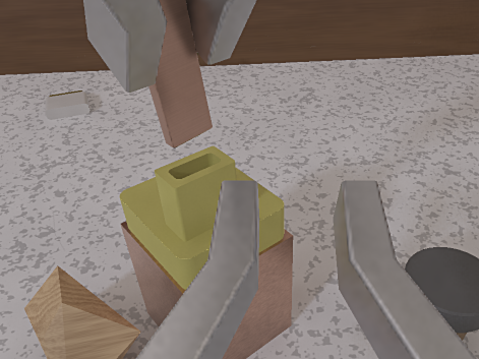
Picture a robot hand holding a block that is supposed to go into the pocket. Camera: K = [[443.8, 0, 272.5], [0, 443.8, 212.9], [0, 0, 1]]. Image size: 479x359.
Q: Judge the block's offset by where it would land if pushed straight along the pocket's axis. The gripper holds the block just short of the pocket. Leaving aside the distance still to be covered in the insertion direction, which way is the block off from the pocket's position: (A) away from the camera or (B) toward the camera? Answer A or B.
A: B
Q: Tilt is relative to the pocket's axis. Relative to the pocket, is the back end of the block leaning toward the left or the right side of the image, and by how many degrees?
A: Toward the left side, 5 degrees
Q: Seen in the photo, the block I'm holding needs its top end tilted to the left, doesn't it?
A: No
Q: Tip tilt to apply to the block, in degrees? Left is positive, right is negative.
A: +5°
